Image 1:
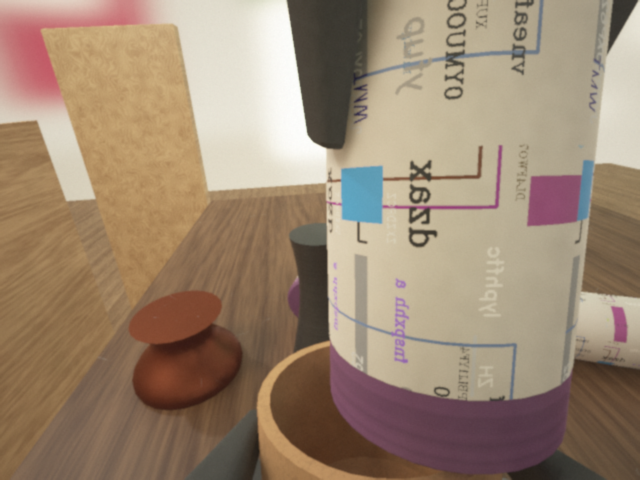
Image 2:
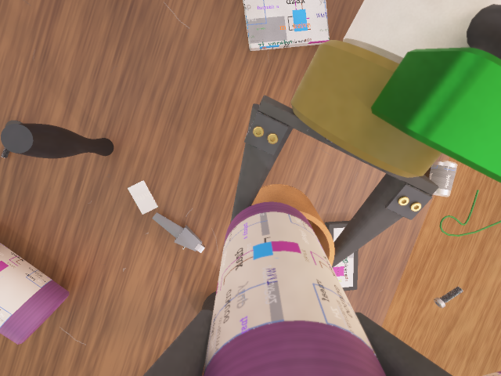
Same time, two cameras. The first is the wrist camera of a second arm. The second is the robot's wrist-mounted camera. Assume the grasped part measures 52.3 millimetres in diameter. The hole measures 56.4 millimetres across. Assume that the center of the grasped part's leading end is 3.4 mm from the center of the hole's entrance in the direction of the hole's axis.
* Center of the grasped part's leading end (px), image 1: [435, 392]
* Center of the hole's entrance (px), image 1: [374, 389]
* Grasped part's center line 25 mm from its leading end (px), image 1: [439, 296]
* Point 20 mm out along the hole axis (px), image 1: [374, 319]
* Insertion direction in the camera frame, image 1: [0.02, 0.99, 0.17]
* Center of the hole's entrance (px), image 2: [284, 255]
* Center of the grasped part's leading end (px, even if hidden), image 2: [269, 241]
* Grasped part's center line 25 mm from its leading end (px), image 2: [273, 266]
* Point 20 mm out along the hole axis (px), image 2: [289, 276]
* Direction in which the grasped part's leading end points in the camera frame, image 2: [-0.01, -0.32, 0.95]
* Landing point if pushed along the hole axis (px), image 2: [268, 238]
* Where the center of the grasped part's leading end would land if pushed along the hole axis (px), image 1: [435, 404]
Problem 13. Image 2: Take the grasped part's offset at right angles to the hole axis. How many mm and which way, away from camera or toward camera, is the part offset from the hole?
13.9 mm toward the camera.
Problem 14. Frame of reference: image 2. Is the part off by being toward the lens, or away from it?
Toward the lens, 13.9 mm.
